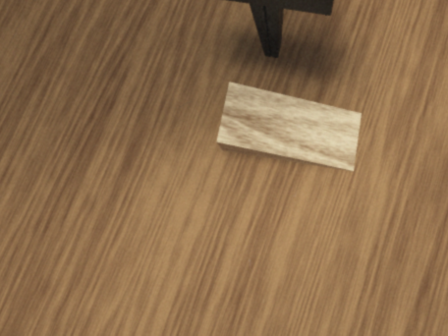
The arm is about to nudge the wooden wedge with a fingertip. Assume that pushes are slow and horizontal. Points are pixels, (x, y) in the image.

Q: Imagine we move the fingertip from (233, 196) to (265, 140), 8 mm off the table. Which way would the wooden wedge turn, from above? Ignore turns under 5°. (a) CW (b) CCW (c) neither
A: c
